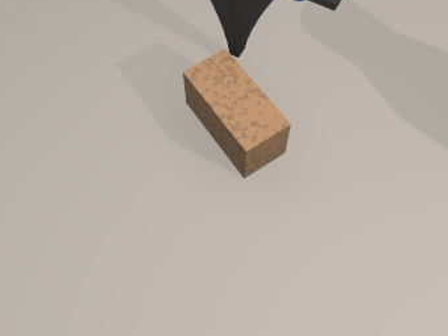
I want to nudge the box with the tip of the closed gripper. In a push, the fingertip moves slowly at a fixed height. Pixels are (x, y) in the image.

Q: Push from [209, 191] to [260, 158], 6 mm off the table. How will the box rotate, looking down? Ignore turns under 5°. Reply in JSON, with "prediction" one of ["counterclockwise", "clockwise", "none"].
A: {"prediction": "counterclockwise"}
